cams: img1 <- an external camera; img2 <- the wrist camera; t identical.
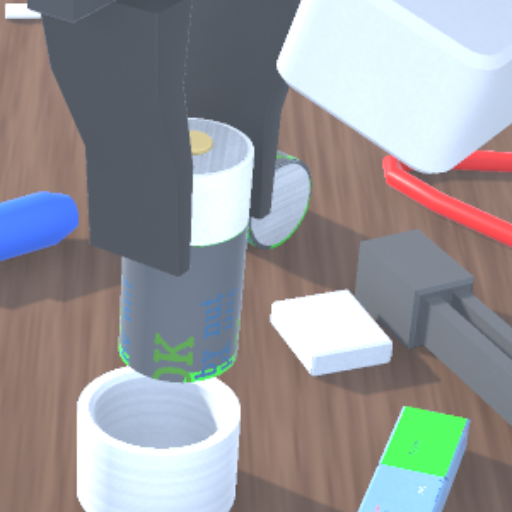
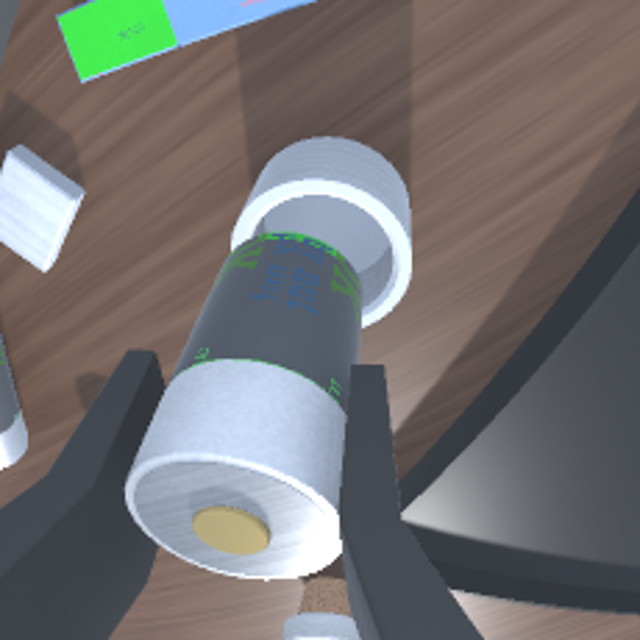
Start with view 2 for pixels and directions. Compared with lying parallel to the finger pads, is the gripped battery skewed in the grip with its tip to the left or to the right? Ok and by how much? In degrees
0 degrees
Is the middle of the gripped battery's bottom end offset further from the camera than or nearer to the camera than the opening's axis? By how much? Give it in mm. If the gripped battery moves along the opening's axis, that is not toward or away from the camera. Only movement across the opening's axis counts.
0.9 mm nearer
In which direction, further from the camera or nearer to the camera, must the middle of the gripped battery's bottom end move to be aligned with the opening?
Further
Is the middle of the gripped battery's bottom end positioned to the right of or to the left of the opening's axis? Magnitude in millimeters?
4.1 mm left
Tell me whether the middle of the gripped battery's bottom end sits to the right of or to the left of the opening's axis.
Left
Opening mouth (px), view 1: [158, 407]
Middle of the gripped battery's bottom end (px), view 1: [177, 350]
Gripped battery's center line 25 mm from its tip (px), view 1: [183, 251]
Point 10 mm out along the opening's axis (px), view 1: [160, 370]
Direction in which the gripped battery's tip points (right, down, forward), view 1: [-0.01, 0.80, 0.60]
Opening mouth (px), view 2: [320, 262]
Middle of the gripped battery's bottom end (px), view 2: [290, 294]
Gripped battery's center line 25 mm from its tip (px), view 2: [266, 388]
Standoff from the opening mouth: 14.0 mm
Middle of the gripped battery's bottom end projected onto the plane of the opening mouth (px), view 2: [300, 254]
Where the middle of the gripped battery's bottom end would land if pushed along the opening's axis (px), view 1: [175, 403]
